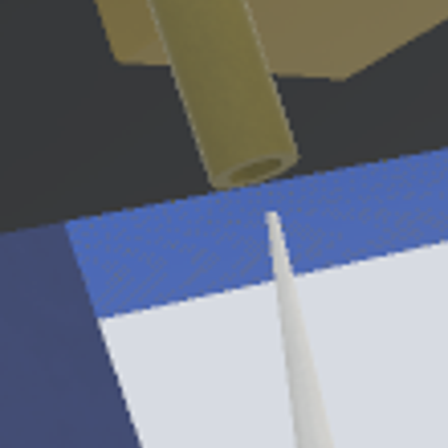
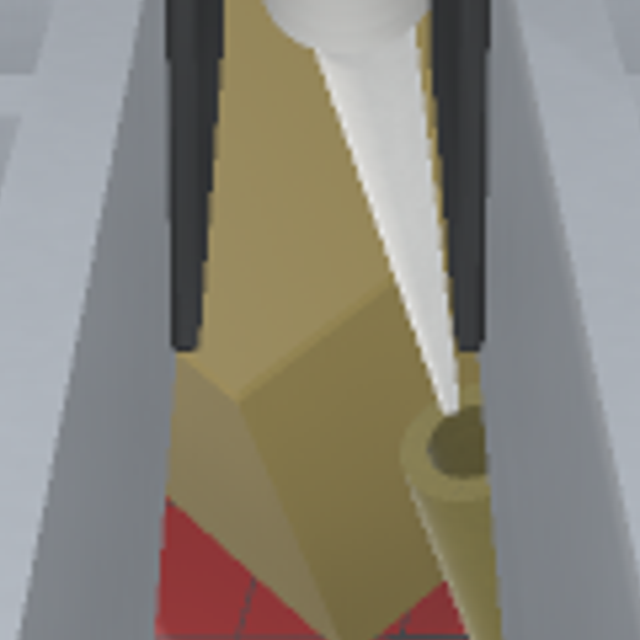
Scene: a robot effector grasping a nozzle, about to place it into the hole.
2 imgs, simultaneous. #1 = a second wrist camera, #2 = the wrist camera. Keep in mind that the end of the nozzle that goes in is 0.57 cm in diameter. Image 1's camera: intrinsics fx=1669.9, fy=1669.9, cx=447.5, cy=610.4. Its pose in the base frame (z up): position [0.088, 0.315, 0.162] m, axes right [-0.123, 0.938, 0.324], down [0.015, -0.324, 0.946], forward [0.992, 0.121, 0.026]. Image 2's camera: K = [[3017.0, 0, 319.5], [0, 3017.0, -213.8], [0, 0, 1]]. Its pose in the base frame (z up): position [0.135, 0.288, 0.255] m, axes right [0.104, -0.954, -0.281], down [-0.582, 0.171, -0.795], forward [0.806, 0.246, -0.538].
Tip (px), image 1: (272,213)
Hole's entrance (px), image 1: (255,170)
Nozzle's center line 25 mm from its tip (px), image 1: (312,430)
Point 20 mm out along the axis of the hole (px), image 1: (316,348)
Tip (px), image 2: (450,406)
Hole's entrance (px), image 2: (474,440)
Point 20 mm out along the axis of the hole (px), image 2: (390,216)
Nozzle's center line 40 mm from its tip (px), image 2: (367,47)
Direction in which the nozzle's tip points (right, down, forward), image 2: [0.14, 0.63, 0.77]
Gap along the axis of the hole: 5.3 mm
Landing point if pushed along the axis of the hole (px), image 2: (472,463)
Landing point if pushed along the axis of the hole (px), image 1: (255,165)
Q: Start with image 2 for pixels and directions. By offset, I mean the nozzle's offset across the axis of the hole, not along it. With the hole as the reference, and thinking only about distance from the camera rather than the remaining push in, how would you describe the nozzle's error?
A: Closer to the camera than the target
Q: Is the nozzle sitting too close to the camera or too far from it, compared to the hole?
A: Too close
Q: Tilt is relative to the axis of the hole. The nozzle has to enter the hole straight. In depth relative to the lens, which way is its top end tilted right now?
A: Toward the lens
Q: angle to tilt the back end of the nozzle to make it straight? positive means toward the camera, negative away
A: -18°
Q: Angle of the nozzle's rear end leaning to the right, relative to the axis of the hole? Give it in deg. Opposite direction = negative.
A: +4
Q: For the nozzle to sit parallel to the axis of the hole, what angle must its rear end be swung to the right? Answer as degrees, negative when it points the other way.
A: -4
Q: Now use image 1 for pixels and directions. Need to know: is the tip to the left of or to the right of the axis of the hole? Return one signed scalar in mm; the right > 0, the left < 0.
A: +0.2
